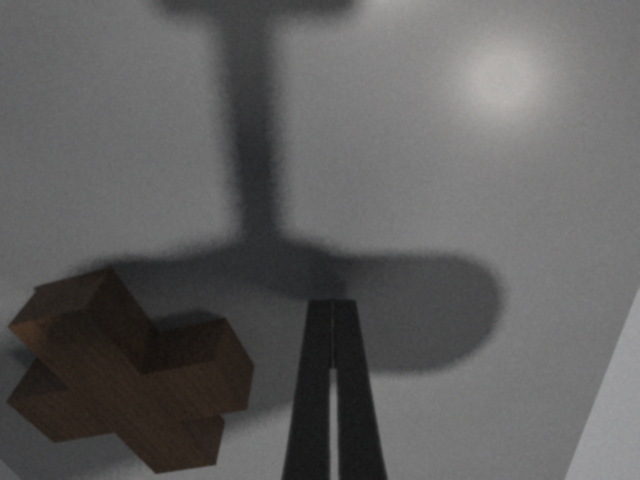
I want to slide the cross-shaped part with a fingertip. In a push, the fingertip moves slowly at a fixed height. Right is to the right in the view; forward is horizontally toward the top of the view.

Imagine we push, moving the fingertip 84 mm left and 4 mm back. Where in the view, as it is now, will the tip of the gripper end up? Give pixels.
[91, 312]

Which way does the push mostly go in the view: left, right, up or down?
left

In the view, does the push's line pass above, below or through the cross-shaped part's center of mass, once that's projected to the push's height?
Above it

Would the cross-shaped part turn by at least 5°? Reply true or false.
true
